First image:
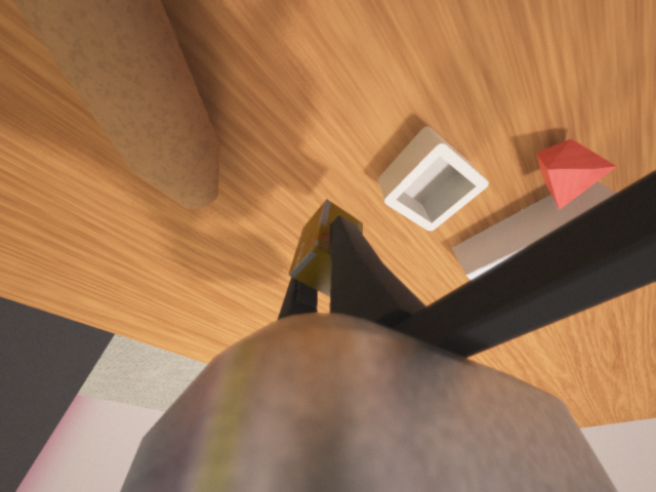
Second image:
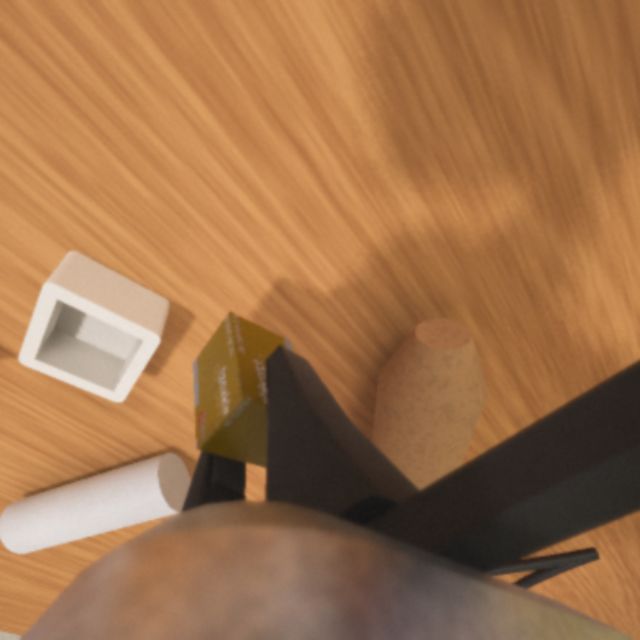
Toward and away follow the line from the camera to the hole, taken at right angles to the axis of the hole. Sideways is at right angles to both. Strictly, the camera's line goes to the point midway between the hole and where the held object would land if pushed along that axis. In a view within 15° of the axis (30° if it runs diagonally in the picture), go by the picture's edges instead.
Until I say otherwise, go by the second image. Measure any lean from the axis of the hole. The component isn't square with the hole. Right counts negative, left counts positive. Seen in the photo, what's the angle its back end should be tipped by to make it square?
8°

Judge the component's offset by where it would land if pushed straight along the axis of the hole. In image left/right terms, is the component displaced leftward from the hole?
No

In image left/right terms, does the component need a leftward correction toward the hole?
Yes

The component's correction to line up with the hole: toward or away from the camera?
Away
